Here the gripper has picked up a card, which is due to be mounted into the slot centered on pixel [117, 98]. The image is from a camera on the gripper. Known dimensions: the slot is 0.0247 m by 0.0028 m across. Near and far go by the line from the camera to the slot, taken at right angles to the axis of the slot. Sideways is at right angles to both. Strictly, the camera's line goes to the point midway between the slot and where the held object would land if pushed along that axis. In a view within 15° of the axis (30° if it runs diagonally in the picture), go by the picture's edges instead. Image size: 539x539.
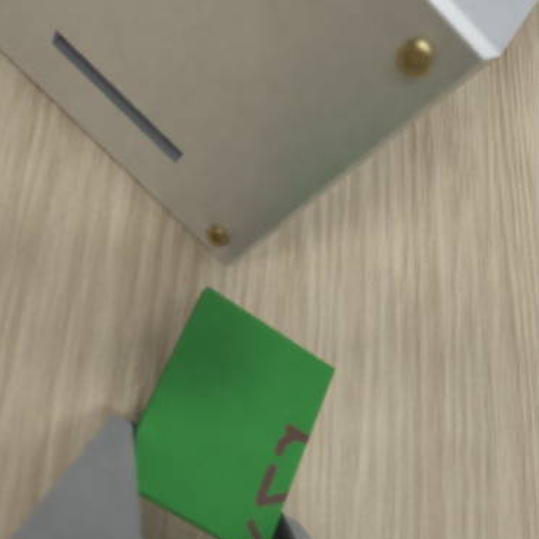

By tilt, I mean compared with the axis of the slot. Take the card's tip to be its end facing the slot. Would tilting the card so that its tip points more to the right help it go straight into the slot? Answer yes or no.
yes

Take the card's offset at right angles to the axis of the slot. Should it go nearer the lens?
Yes

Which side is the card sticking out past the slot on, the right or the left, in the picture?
right

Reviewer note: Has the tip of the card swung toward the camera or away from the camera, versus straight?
The tip has swung 2° toward the camera.
